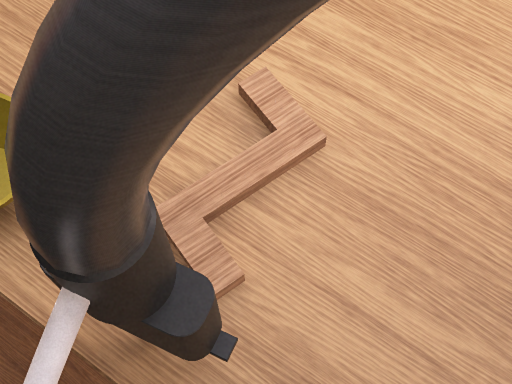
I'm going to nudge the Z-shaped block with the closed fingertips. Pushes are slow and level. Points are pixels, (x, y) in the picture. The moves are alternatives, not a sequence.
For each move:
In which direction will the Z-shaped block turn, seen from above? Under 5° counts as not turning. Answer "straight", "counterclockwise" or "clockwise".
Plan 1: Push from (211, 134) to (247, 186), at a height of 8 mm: straight
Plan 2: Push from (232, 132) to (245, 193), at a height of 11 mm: straight
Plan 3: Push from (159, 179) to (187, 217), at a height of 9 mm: counterclockwise
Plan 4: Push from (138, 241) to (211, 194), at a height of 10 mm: straight
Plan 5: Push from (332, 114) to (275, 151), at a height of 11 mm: straight
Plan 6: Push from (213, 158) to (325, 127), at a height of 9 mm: clockwise
